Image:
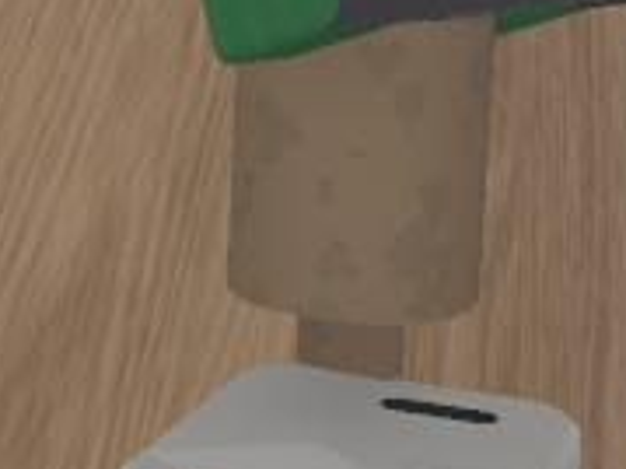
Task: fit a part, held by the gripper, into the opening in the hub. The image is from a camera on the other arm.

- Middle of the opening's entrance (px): (438, 410)
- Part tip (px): (348, 368)
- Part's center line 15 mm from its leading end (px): (359, 155)
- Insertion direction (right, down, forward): [-0.05, 1.00, 0.08]
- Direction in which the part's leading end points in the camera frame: [-0.05, 1.00, 0.08]
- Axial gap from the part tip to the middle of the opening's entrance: 2 mm
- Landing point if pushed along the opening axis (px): (346, 394)
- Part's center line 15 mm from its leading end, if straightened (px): (359, 155)
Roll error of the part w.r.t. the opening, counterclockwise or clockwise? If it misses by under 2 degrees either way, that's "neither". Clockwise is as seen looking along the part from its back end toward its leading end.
Clockwise
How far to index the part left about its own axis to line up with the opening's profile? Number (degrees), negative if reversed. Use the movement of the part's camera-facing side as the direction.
-7
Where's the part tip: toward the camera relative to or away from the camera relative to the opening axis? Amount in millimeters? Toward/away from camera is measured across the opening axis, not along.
Away, 2 mm
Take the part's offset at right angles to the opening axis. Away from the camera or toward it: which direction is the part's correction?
Toward the camera.
